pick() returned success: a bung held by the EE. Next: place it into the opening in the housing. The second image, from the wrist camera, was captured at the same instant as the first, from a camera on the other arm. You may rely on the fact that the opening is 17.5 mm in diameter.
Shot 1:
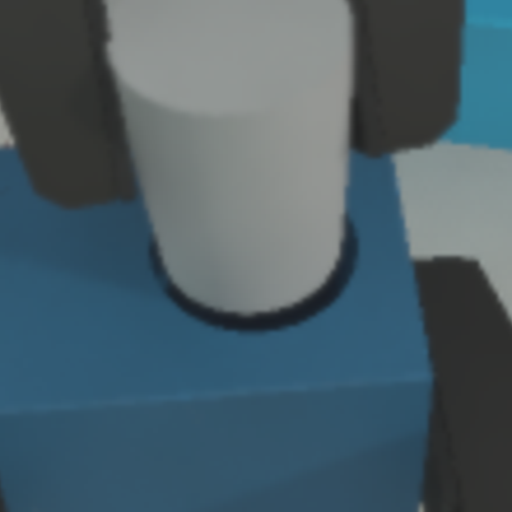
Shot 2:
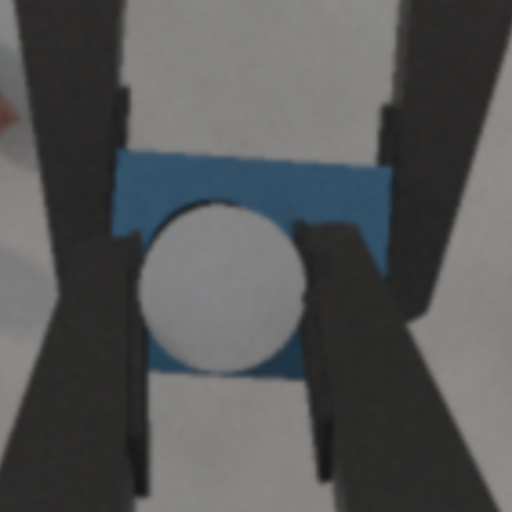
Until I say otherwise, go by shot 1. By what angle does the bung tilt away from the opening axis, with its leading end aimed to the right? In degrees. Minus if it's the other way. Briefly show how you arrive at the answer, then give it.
Leading end at (251, 242)
20 mm back along its center line: (233, 70)
If it were straight, that would be at (245, 77)
The difference has a component of 11.9 px to the left
At about 13.33 px/mm, that's 11.9 / 13.33 = 0.9 mm
Its back end leans asin(0.9 / 20) = 3° that way, so its leading end points to the right
Final answer: 3

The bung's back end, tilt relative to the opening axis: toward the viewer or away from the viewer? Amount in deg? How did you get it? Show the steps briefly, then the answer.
If it were straight, the bung would be seen about 38° from end-on
It's seen about 41° from end-on
Its back end leans 41 - 38 = 3° away from the viewer, so its leading end points toward the viewer
Final answer: away, 3°

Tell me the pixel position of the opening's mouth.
(253, 246)

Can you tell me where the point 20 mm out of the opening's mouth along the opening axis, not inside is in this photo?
(248, 82)

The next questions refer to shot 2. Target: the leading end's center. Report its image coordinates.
(213, 268)

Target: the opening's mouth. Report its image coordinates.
(212, 267)

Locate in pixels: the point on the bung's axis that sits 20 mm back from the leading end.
(221, 285)

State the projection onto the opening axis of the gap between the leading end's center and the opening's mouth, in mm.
0.6 mm

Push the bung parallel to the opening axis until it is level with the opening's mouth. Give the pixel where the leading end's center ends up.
(213, 267)

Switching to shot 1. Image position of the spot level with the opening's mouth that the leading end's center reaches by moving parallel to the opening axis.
(251, 247)
